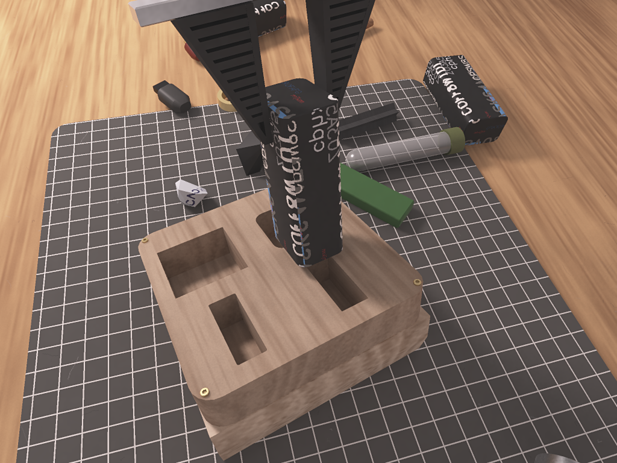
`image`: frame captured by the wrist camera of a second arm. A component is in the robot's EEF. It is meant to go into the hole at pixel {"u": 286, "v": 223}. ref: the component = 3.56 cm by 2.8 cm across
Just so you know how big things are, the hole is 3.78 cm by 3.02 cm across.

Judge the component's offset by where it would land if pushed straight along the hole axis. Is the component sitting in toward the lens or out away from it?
in

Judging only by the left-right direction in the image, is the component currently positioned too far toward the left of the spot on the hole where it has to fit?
No

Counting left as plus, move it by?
11.0 mm
